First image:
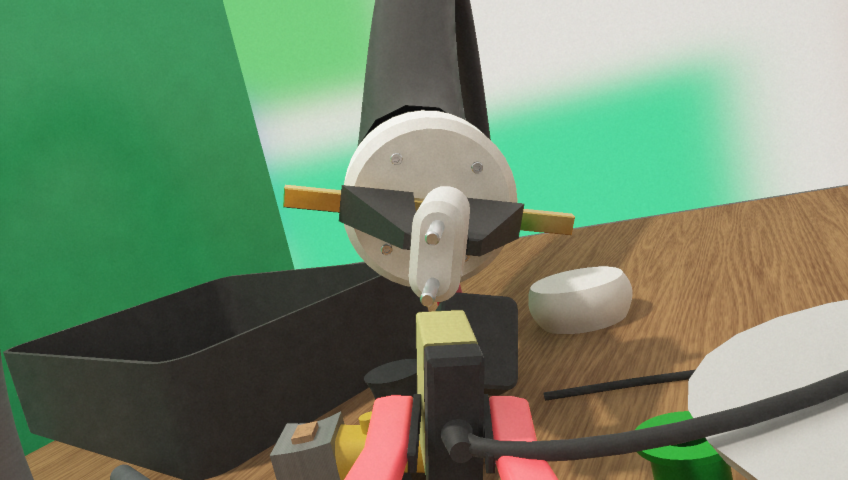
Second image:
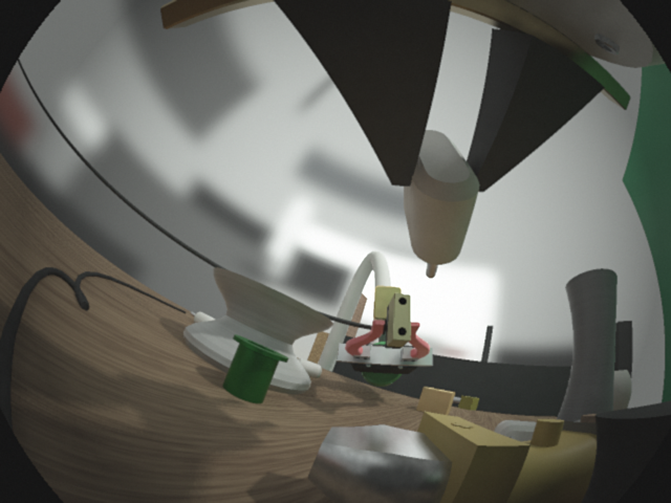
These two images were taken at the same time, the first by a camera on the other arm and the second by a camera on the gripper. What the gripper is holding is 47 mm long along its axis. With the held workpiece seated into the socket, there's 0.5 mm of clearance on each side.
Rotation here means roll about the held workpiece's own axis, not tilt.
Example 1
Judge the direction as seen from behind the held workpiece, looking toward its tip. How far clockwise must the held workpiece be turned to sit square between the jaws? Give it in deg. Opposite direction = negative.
-2
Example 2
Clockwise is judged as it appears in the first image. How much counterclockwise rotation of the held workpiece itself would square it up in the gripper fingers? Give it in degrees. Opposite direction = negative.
-2
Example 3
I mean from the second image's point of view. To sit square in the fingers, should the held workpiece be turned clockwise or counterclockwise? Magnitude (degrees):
2 deg counterclockwise
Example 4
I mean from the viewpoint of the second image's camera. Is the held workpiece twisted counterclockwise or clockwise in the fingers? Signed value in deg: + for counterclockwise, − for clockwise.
-2
